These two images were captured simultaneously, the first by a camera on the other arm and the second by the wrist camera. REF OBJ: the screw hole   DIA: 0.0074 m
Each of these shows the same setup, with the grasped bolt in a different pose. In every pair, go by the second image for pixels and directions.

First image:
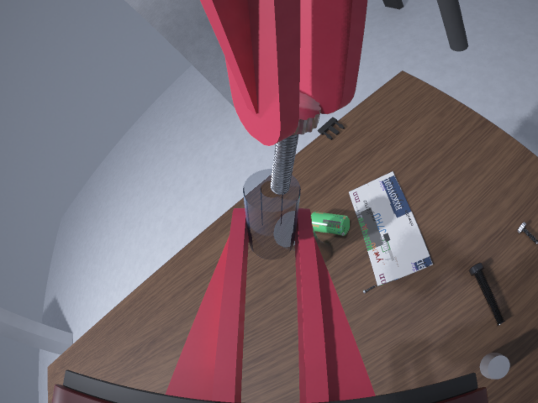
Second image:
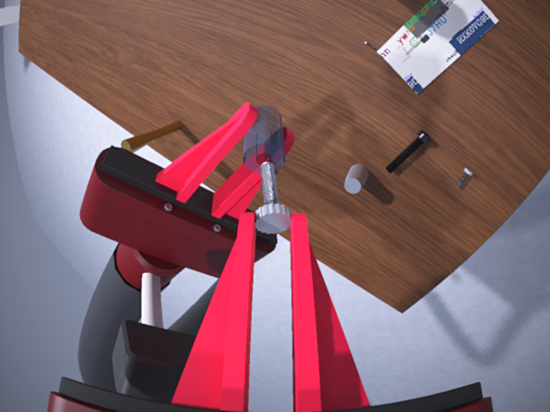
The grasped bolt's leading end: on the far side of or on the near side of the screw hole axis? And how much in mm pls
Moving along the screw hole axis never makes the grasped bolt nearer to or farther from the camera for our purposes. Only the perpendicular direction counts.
3 mm to the far side

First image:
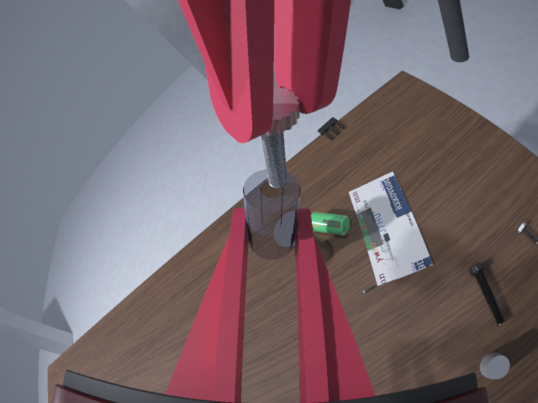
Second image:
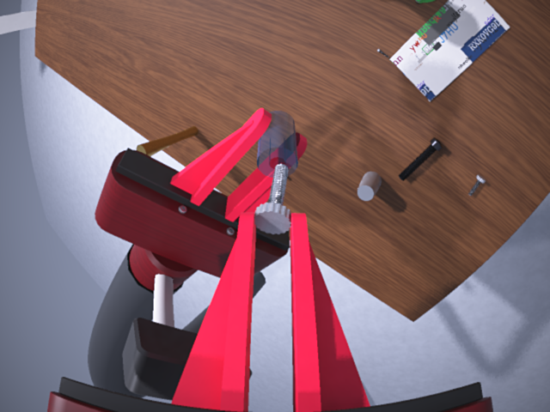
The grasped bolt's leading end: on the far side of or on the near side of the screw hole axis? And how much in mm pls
1 mm to the far side

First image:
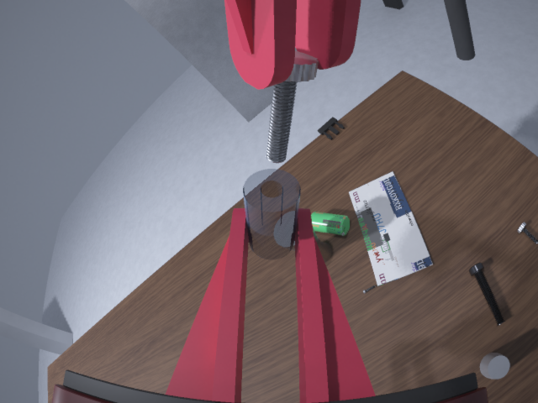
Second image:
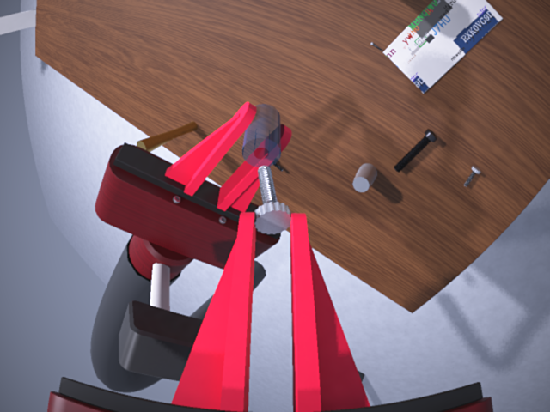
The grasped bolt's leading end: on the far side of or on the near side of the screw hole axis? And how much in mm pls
0 mm

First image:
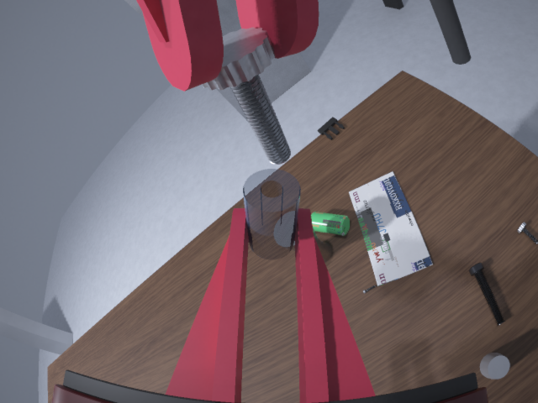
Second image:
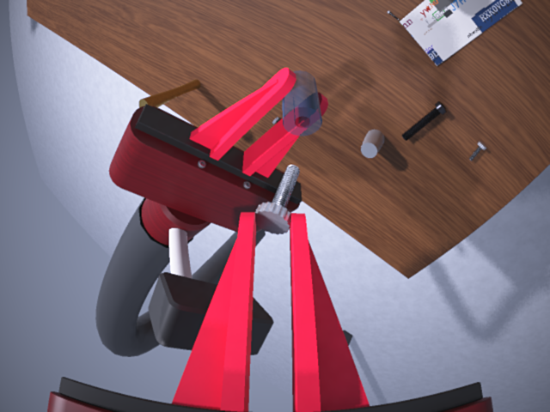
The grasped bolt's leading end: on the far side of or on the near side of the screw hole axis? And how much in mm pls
8 mm to the far side
